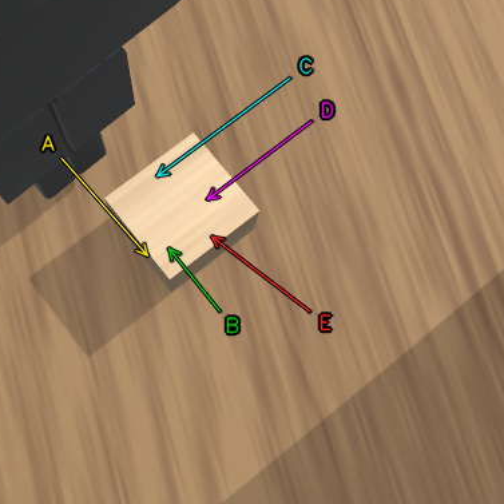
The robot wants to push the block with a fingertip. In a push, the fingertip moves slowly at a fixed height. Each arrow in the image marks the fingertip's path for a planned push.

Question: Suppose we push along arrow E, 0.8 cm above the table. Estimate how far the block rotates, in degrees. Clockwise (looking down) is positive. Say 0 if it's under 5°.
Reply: 0
